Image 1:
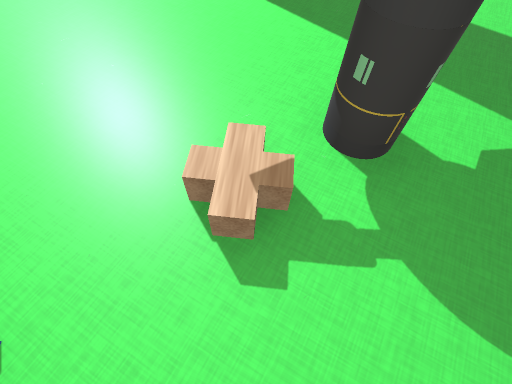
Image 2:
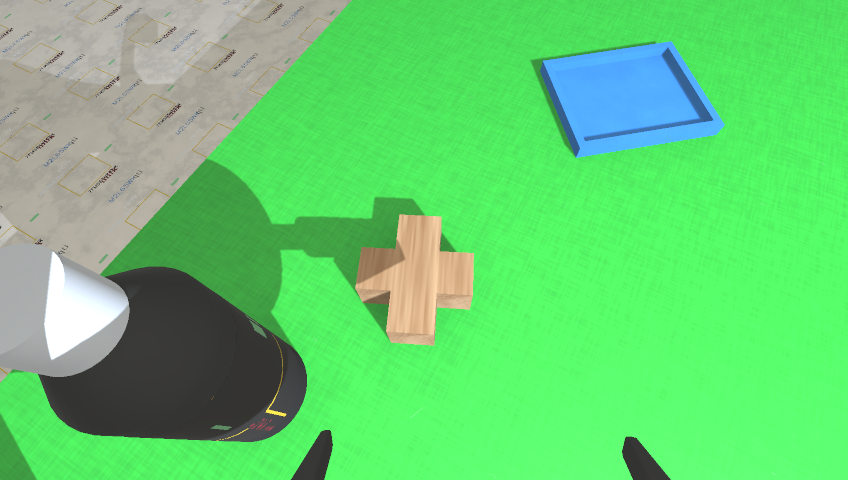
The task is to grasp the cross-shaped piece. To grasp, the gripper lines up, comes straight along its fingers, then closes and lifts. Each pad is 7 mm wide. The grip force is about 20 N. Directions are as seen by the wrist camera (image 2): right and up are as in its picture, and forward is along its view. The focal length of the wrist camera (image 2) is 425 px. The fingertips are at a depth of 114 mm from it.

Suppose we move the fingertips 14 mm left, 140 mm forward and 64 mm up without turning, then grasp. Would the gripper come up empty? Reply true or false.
false
